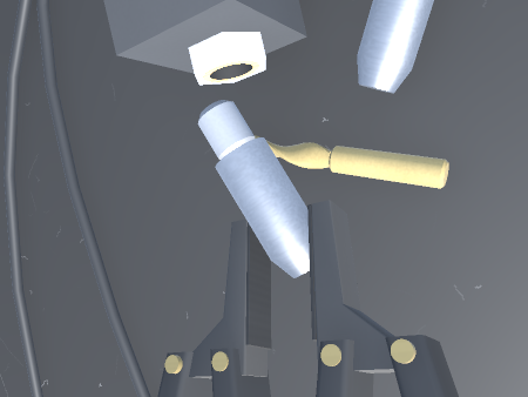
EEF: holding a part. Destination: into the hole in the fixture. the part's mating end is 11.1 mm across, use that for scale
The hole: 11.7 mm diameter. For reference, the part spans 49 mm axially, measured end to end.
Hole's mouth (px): (231,71)
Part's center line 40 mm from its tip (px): (291,238)
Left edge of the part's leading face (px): (200,116)
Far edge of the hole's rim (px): (232,78)
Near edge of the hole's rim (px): (230,65)
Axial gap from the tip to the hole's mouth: 8.4 mm
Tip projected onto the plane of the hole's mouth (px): (205,77)
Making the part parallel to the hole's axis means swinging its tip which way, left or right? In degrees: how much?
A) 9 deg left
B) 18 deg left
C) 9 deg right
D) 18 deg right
D
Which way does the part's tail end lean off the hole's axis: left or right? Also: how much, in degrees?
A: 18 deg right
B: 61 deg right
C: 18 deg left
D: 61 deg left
A
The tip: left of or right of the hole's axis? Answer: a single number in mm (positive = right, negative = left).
-6.9
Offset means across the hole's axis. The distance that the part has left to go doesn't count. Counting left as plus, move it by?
-6.9 mm
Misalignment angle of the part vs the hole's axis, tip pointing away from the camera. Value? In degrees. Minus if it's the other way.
6
